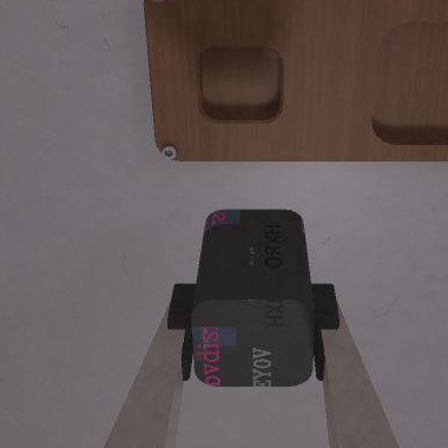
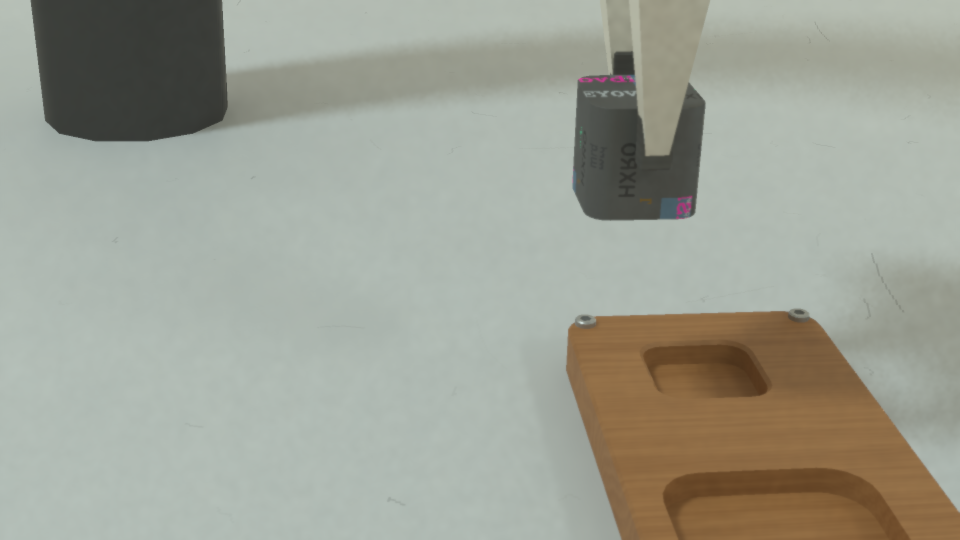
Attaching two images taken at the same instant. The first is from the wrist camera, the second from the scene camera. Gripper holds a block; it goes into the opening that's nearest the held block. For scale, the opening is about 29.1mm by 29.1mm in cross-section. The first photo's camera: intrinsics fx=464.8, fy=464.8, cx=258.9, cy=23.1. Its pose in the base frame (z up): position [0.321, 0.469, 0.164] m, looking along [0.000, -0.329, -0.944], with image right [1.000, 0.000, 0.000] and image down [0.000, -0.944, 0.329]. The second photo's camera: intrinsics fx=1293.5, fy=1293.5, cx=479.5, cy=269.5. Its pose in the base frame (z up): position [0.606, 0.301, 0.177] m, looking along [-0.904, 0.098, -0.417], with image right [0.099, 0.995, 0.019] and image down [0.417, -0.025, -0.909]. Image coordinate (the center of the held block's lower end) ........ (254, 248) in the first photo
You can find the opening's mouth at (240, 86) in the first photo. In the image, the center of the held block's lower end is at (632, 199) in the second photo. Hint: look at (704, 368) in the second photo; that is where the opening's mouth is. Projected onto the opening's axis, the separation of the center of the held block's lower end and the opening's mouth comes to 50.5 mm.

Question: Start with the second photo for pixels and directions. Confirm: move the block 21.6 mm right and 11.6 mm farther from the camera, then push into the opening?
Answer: Yes. It's already straight, so go ahead.
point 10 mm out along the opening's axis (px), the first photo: (239, 99)
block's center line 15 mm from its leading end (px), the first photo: (253, 296)
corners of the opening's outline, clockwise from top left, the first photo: (198, 49), (281, 49), (280, 121), (201, 121)
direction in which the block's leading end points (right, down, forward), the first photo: [0.00, -0.33, 0.94]
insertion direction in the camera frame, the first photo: [0.00, -0.33, 0.94]
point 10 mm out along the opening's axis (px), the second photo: (707, 334)
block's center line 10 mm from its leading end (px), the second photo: (635, 160)
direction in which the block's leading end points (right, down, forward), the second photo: [-0.02, 0.91, 0.42]
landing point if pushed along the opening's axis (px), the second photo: (619, 381)
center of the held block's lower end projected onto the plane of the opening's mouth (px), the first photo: (255, 143)
